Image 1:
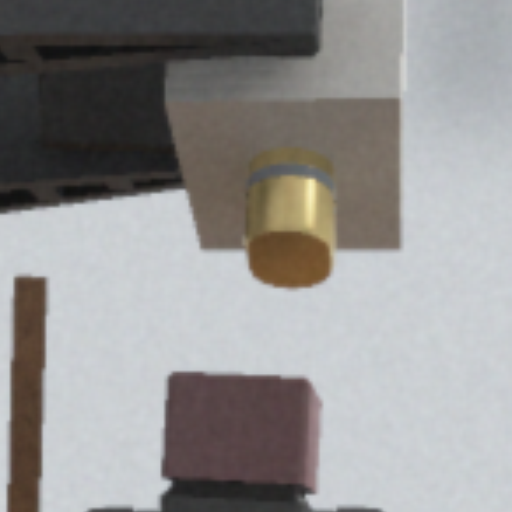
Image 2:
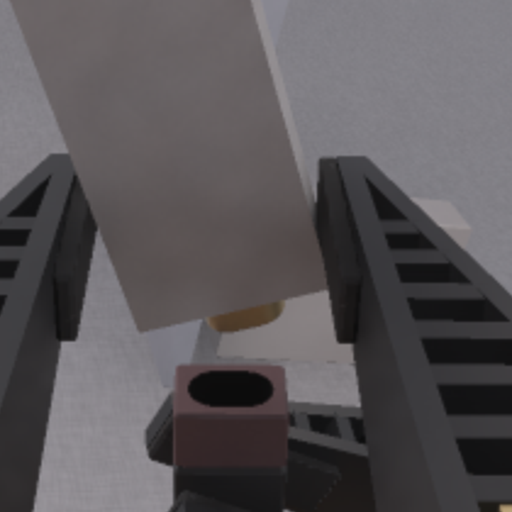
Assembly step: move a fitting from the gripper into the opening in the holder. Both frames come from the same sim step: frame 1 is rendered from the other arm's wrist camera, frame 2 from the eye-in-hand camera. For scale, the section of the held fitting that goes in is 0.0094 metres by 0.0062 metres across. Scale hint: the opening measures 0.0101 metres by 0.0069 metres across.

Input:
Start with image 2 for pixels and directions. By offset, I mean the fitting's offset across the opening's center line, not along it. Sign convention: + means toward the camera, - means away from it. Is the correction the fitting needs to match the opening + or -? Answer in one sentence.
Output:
The correction is +.
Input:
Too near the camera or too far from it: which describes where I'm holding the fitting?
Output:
Too far from it.
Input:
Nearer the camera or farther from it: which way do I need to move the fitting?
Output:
Nearer the camera.
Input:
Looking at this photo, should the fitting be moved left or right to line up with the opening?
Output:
It should be moved left.
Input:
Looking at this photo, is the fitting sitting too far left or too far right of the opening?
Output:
It's sitting too far right.
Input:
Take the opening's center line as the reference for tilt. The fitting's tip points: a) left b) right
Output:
b
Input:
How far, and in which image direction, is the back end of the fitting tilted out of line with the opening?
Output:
16° to the left
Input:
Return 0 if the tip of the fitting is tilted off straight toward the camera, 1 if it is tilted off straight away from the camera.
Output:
1
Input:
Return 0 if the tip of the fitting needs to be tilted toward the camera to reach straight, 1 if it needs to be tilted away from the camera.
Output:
0
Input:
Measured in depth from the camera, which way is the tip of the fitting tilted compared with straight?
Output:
Away from the camera
